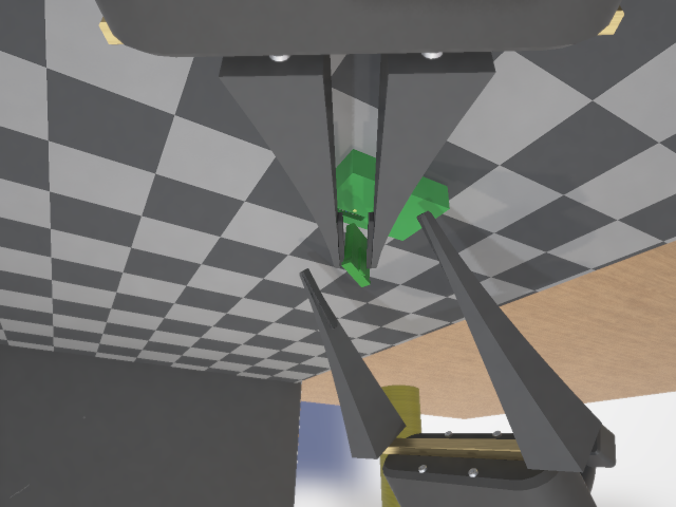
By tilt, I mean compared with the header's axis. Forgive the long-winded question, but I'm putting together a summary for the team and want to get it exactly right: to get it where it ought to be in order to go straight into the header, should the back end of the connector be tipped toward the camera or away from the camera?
Away
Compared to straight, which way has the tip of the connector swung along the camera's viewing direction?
Away from the camera
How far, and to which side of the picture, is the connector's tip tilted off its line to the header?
2° to the right
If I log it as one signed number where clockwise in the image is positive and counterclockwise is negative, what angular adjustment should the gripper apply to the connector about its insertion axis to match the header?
-28°
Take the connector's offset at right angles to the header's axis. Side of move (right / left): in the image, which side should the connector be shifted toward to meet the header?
Left
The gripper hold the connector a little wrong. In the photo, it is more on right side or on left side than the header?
Right side
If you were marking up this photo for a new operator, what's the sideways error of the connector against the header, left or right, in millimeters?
Right, 4.8 mm
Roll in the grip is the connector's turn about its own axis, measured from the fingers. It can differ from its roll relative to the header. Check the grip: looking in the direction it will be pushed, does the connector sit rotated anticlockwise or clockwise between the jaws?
It sits rotated anticlockwise between the jaws.
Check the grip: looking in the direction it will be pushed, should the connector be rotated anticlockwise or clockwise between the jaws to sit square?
It should be rotated clockwise between the jaws.
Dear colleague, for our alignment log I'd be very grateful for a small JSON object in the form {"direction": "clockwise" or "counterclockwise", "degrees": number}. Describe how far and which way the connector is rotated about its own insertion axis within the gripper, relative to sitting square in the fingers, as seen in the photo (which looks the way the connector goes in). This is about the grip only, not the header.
{"direction": "counterclockwise", "degrees": 31}
